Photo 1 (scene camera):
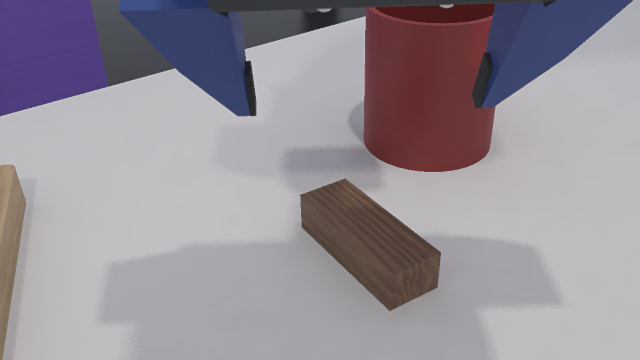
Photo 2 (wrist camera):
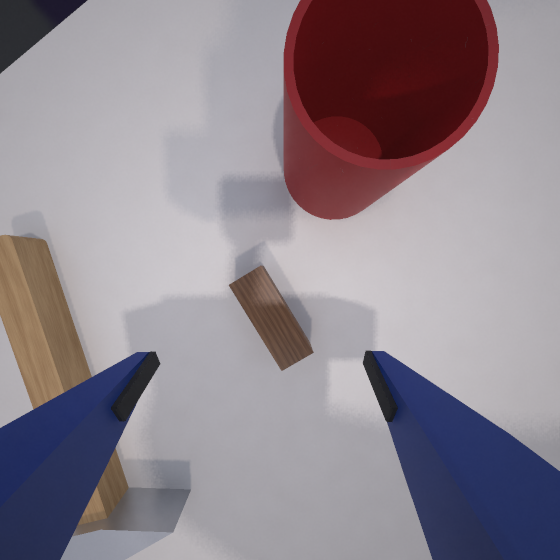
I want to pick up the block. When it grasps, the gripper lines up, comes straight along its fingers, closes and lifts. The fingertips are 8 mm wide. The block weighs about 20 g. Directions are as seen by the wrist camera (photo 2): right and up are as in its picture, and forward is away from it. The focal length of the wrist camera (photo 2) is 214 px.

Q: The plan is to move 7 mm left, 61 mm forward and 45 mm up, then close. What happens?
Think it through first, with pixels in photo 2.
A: Open fingertips: (198, 261) and (319, 259)
Their height above the table: 12 mm
Way in: clear.
The fingers overlap it by 9 mm from their tips.
They meet a corner or a slope.
That's too steep for friction to hold.
Answer: It slips out as the fingers close.

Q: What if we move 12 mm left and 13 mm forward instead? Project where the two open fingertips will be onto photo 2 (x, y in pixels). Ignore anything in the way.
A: (148, 346) and (326, 346)

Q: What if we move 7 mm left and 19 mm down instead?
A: (142, 402) and (347, 402)

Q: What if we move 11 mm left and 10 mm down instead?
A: (132, 380) and (337, 380)

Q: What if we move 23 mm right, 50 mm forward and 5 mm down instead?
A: (238, 336) and (369, 336)
